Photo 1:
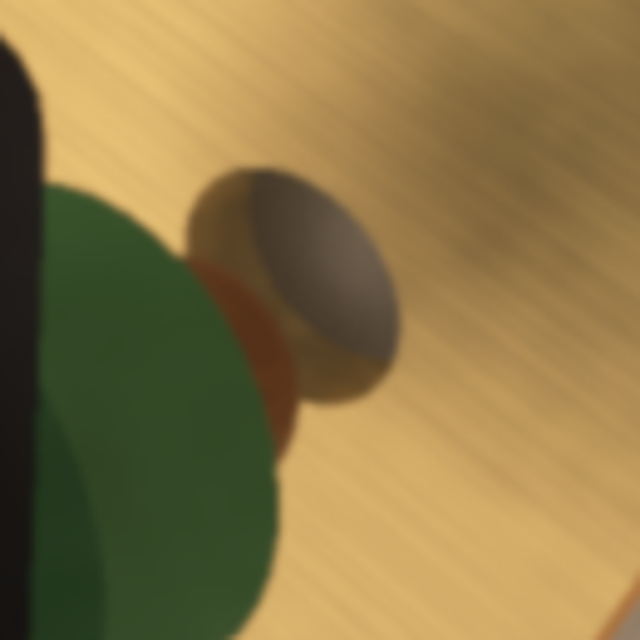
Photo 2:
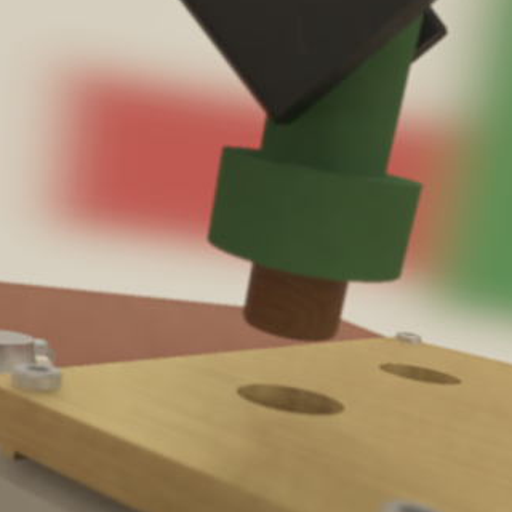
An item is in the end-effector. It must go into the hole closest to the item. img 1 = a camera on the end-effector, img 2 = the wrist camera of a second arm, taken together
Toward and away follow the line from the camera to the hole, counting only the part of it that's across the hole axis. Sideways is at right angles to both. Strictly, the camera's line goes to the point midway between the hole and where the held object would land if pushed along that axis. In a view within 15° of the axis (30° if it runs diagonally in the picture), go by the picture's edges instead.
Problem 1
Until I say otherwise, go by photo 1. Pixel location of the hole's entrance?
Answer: [287, 287]

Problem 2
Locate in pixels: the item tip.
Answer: [206, 368]

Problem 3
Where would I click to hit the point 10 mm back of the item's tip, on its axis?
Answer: [87, 421]

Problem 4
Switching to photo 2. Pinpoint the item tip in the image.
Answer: [289, 325]

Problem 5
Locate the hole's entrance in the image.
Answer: [290, 398]

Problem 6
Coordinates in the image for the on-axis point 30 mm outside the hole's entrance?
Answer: [324, 194]

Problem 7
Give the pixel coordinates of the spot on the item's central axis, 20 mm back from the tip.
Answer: [317, 188]

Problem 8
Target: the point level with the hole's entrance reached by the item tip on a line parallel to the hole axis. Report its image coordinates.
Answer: [277, 396]

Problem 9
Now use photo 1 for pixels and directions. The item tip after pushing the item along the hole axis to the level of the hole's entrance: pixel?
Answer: [312, 295]

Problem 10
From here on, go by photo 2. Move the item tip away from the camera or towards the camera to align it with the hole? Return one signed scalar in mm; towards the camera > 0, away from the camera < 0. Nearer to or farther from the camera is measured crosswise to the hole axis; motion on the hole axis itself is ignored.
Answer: 0.3

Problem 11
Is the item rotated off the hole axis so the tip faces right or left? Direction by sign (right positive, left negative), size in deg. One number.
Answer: -2

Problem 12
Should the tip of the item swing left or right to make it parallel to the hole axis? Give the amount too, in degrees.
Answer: Right, 2°

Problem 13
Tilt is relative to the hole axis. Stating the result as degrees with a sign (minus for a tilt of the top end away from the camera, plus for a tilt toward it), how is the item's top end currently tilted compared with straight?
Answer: +7°

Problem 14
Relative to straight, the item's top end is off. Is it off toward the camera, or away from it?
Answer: toward

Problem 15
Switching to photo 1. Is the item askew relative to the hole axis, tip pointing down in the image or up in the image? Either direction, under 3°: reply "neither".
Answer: Down
